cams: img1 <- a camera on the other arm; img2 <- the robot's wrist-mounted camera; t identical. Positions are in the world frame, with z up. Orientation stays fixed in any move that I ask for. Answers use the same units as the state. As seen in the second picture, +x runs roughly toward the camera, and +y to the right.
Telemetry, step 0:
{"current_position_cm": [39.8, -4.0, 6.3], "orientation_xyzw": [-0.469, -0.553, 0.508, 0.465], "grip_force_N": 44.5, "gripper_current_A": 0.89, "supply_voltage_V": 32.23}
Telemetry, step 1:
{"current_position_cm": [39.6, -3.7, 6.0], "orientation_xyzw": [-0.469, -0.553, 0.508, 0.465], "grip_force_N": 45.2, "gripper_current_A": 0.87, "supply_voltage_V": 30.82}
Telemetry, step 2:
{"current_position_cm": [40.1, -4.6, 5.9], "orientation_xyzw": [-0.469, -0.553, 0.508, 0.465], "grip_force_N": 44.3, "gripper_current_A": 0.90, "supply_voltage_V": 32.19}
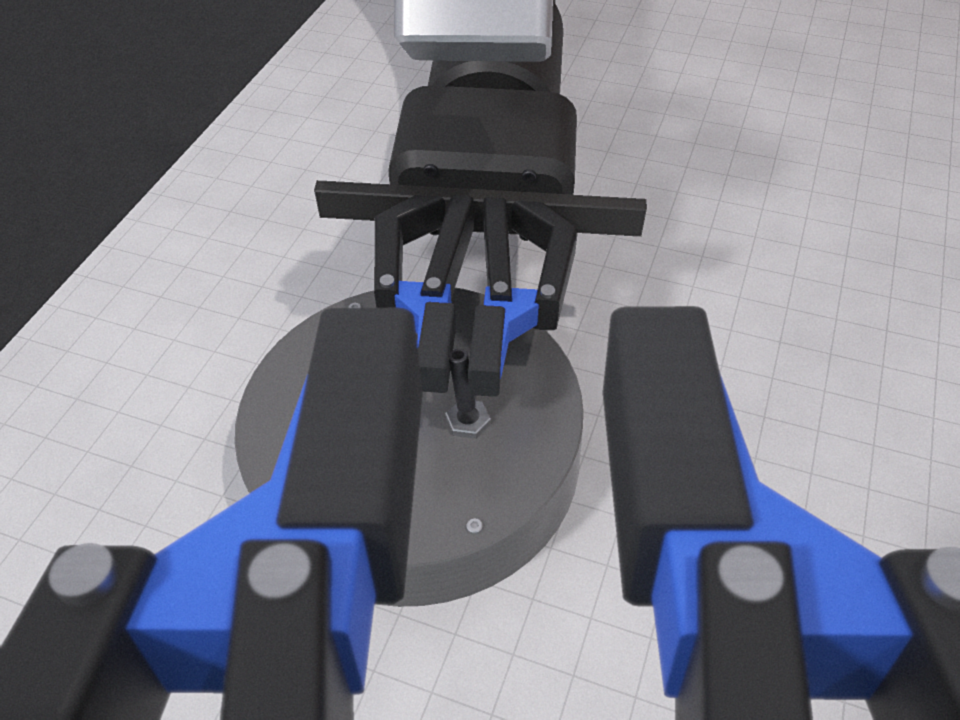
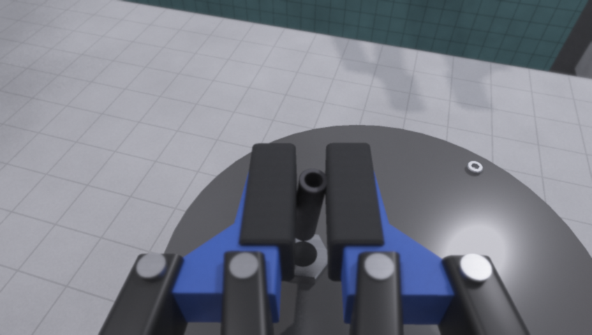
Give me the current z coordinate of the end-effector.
5.9
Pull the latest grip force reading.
44.3 N
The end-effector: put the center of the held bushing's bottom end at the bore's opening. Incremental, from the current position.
[0.2, 0.0, -0.8]
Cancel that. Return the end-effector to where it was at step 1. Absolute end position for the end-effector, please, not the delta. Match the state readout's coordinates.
[39.6, -3.7, 6.0]
